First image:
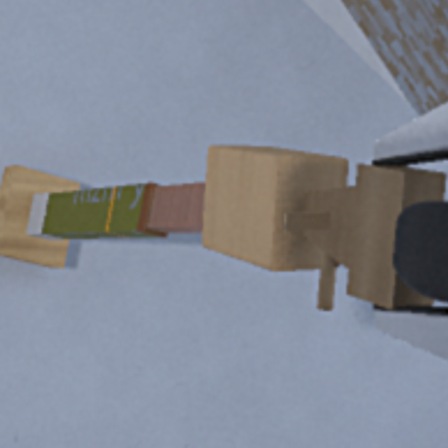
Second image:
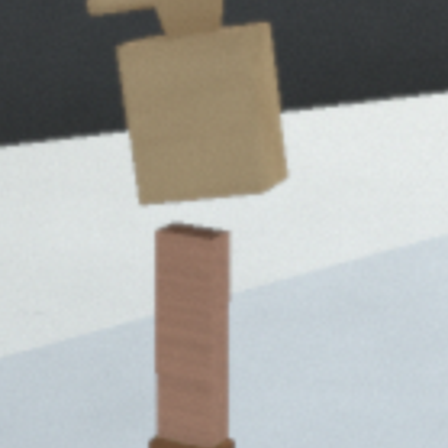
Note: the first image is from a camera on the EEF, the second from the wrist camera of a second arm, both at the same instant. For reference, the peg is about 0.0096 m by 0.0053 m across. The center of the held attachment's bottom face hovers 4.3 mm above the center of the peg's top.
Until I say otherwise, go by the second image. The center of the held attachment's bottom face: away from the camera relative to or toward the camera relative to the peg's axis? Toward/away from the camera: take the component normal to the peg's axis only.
away
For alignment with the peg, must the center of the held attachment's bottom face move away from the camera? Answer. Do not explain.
no
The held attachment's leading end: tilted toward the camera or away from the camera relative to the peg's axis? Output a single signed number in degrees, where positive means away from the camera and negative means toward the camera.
-8
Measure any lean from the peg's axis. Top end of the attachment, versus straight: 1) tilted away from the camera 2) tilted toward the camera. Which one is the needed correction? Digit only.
2
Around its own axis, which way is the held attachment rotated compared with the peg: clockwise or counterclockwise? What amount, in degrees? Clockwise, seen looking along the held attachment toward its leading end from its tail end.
15° counterclockwise
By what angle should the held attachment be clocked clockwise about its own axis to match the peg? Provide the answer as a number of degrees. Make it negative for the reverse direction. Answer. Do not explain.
15
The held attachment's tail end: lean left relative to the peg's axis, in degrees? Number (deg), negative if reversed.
8
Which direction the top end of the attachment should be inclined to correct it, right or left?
It should be inclined to the right.
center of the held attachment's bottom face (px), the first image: [237, 196]
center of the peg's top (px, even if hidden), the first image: [249, 205]
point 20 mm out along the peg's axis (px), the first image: [318, 201]
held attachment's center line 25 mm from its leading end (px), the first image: [318, 215]
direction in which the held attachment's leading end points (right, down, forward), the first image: [-0.52, -0.17, 0.84]
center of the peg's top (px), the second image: [192, 230]
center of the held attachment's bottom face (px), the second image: [214, 192]
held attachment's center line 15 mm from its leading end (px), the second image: [201, 89]
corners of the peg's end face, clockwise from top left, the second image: [155, 230], [174, 221], [230, 230], [212, 239]
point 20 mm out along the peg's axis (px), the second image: [193, 93]
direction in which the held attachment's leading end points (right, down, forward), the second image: [0.14, 0.97, 0.21]
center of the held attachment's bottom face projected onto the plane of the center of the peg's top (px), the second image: [214, 220]
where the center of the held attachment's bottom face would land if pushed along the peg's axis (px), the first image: [224, 197]
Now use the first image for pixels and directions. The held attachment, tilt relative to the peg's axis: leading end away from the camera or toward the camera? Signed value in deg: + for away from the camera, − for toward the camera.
6
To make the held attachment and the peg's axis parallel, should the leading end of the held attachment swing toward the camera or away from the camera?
toward
